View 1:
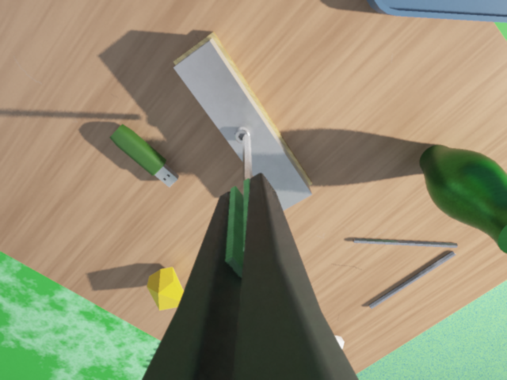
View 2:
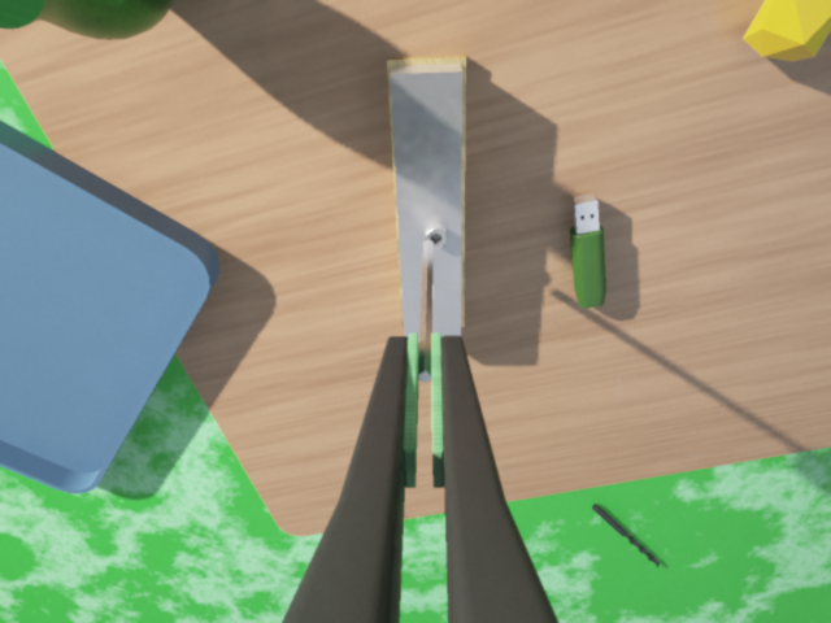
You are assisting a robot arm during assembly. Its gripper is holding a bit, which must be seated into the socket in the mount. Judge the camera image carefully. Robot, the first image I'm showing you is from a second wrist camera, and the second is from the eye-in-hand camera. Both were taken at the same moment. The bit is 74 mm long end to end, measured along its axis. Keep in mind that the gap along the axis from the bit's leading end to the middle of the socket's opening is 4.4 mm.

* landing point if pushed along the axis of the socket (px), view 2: (428, 238)
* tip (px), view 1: (246, 137)
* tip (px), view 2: (428, 244)
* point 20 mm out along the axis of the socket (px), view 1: (242, 151)
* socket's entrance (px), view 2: (436, 238)
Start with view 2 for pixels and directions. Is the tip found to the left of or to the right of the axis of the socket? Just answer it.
left
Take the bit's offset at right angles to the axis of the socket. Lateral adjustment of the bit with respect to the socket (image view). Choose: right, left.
Right
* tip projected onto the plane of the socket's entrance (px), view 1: (246, 134)
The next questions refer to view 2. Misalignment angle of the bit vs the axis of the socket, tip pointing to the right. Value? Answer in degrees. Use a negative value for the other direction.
0
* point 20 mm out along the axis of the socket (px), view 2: (436, 264)
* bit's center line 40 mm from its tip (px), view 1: (247, 169)
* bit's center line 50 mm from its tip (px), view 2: (426, 322)
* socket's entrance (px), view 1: (242, 136)
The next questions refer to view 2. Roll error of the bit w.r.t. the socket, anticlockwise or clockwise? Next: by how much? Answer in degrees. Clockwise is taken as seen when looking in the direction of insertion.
Unclear from this view: probably between 26 degrees clockwise and 5 degrees anticlockwise. A closer look or another angle would help.
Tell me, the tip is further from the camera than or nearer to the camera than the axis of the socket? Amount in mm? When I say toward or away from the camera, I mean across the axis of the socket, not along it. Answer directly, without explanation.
0 mm
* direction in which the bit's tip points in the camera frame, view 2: [0.03, -0.53, 0.85]
